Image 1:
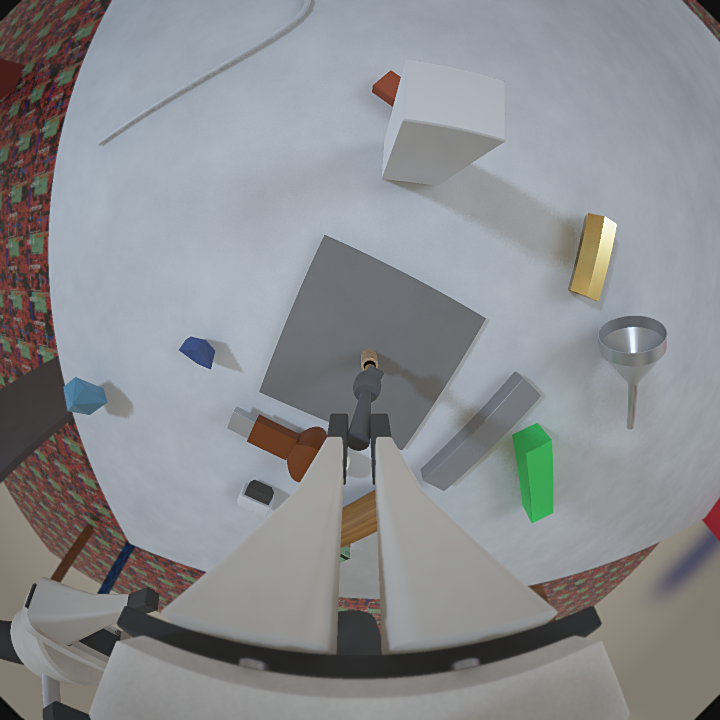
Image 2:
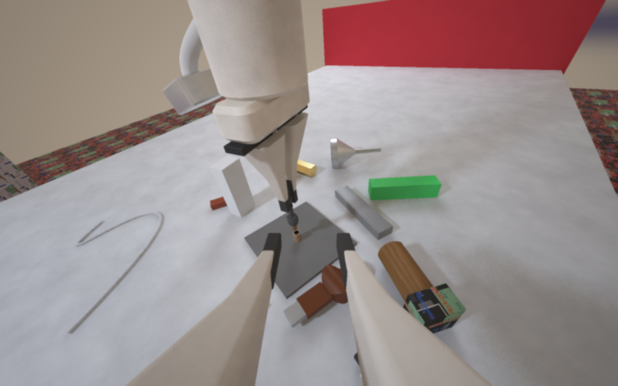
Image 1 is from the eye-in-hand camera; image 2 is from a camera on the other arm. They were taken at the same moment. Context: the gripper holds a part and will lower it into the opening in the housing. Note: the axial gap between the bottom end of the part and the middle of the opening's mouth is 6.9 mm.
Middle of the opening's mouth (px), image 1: (369, 366)
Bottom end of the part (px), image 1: (370, 368)
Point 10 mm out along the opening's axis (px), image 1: (370, 373)
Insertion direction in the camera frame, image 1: [0.00, -0.36, 0.93]
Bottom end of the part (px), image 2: (295, 228)
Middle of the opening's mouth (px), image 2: (296, 232)
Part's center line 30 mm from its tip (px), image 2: (291, 214)
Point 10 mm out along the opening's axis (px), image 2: (295, 227)
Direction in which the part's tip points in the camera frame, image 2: [0.09, 0.68, 0.72]
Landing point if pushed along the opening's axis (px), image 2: (295, 232)
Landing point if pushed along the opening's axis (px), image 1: (369, 364)
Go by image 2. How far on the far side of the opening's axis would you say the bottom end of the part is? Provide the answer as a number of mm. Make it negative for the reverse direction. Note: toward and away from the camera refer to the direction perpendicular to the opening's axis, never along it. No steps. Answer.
0.8
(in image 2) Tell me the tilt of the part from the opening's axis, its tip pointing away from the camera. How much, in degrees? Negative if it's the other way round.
7.0
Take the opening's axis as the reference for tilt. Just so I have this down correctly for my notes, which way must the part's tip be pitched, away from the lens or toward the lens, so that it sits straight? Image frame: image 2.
Toward
